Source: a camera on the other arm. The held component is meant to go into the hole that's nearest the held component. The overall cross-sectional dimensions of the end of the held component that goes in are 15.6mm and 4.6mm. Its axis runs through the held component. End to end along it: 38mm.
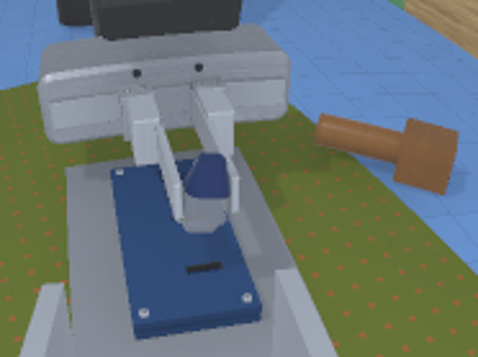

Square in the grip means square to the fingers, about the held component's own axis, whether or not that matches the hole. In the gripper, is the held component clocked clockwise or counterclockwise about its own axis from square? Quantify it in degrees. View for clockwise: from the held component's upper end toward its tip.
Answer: Unclear from this view: probably between 21 degrees clockwise and 7 degrees counterclockwise. I'd look again from closer, or from another side.
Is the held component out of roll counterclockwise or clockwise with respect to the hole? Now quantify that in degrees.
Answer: Can't tell exactly from this view: probably between 20 degrees clockwise and 8 degrees counterclockwise. I'd look again from closer, or from another side.
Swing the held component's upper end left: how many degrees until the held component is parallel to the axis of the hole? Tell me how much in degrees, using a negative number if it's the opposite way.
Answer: 9
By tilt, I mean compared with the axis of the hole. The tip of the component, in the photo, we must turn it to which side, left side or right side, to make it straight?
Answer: right
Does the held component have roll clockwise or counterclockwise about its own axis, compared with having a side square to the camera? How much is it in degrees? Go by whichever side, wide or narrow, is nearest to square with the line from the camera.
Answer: Unclear from this view: probably between 6 degrees clockwise and 22 degrees counterclockwise. A closer look or another angle would help.
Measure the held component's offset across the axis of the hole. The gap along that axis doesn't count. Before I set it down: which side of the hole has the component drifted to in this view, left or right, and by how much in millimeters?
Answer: Left, 2.0 millimeters
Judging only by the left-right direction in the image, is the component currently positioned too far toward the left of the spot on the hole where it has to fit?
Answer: Yes
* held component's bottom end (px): (199, 230)
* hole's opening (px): (204, 267)
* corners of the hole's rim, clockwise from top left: (186, 266), (219, 262), (221, 268), (188, 273)
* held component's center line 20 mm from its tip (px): (205, 194)
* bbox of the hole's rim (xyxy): [186, 262, 221, 273]
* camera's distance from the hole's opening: 27.4 cm
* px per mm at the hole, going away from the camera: 1.4
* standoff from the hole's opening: 22.3 mm
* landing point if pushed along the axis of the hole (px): (199, 268)
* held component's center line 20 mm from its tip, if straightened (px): (198, 193)
